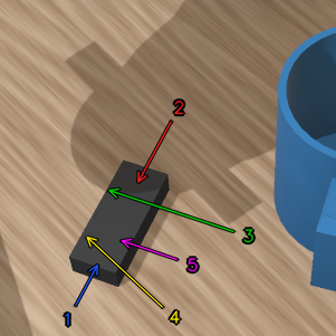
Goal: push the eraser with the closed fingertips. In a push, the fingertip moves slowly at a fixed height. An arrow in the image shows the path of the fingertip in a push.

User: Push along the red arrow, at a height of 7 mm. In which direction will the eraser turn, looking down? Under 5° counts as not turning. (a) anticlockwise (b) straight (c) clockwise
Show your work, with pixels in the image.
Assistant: The push goes from (171, 121) to (138, 181).
In the image, it goes mostly down.
The center of mass is at (120, 222).
The push's line passes through the center of mass.
Pushing down, through the center of mass, slides it with almost no turn.
Answer: b
